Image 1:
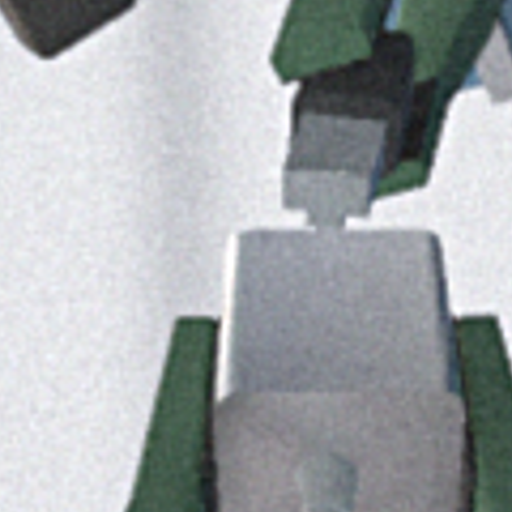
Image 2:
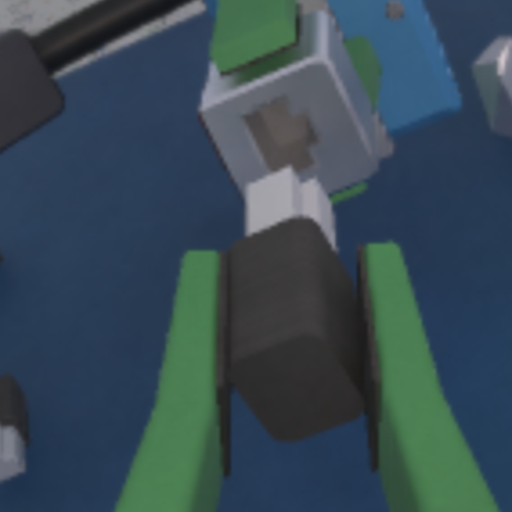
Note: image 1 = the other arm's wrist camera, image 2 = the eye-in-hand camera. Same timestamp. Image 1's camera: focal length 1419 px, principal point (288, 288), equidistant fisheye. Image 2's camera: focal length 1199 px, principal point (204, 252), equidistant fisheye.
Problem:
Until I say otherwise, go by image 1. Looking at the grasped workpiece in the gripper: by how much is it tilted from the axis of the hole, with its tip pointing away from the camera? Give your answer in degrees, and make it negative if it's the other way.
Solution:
1

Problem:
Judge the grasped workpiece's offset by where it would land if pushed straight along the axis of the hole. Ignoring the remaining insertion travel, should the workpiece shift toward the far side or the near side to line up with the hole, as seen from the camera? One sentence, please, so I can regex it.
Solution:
It should shift toward the near side.

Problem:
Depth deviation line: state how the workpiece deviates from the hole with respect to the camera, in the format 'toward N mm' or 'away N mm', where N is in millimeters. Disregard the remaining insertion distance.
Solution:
away 2.4 mm

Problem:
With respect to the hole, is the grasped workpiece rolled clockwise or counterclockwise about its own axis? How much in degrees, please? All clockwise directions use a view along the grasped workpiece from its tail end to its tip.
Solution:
counterclockwise, 3°

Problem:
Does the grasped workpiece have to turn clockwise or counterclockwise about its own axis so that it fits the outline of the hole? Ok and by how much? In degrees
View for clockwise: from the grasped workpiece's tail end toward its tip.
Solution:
clockwise, 3°

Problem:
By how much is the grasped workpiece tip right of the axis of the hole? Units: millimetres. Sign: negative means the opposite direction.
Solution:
0.0

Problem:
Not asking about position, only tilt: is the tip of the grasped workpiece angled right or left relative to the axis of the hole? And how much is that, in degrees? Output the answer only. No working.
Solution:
left, 10°

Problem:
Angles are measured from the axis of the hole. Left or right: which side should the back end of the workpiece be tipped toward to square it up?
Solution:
Left
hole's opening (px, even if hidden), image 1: (326, 303)
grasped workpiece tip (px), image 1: (325, 194)
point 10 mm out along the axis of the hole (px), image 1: (326, 254)
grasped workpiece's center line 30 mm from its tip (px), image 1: (359, 87)
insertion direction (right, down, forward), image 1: [-0.02, 0.57, -0.82]
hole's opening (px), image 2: (279, 140)
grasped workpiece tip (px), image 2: (288, 205)
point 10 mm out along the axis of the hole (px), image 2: (277, 163)
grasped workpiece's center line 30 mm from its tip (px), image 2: (295, 344)
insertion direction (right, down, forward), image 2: [0.09, -0.44, 0.89]
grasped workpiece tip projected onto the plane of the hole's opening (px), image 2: (292, 135)
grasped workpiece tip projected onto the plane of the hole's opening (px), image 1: (326, 320)

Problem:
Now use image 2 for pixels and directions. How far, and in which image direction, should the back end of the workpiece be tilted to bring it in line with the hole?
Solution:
4° to the left

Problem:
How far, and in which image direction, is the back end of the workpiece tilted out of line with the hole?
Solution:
4° to the right
